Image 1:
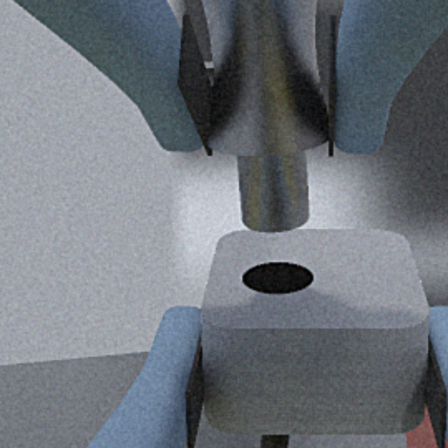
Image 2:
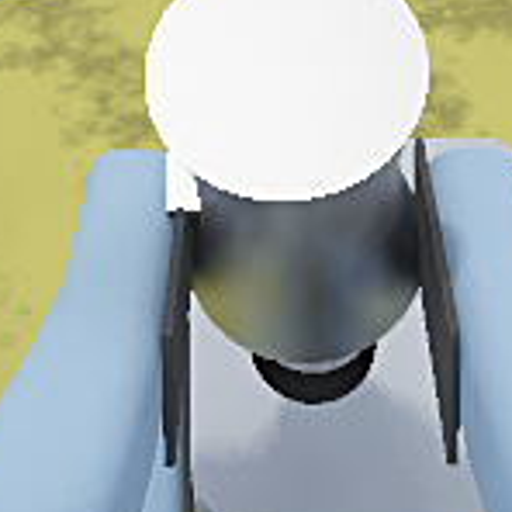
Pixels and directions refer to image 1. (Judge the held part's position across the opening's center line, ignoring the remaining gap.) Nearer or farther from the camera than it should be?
nearer

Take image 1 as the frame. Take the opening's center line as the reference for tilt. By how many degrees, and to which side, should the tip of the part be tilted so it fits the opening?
3.4° to the left

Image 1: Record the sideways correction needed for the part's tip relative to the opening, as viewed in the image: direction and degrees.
Left, 3.4°
